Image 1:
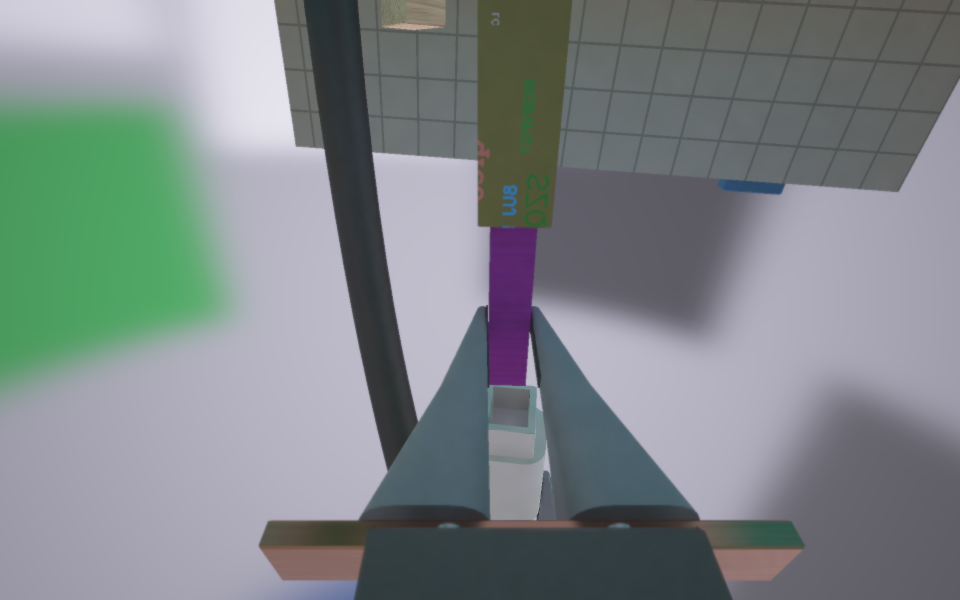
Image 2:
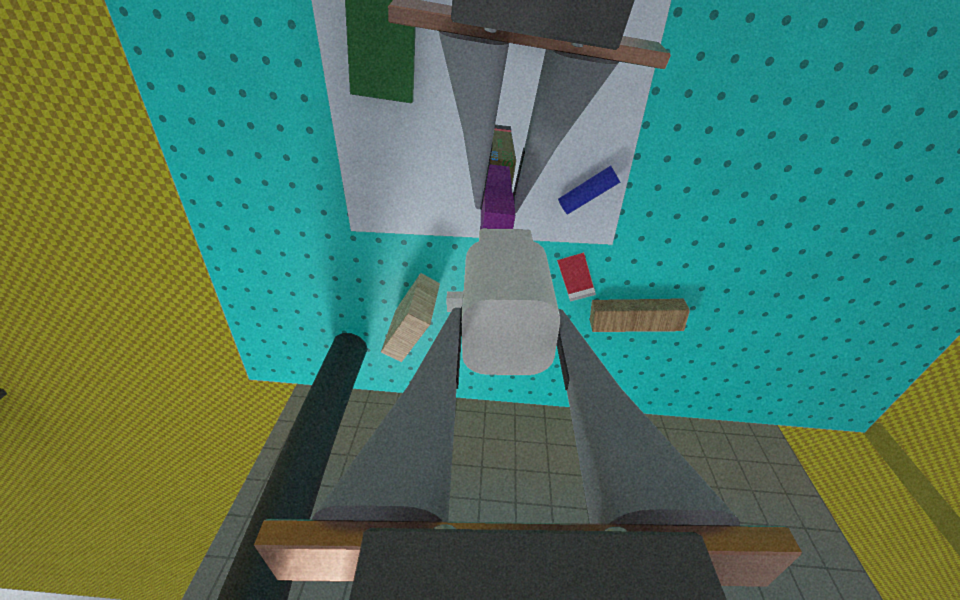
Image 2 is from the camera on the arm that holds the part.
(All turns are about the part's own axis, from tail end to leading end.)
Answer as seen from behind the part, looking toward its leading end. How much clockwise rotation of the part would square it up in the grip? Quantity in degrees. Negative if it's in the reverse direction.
0
